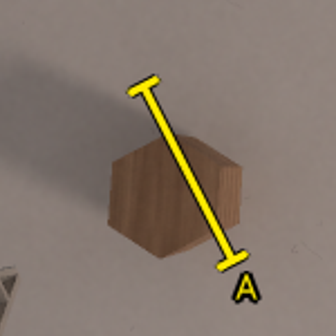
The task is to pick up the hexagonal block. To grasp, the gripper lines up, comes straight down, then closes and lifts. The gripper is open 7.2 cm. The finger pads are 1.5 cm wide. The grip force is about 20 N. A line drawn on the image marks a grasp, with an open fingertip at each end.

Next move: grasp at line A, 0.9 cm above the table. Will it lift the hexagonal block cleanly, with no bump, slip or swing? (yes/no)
yes
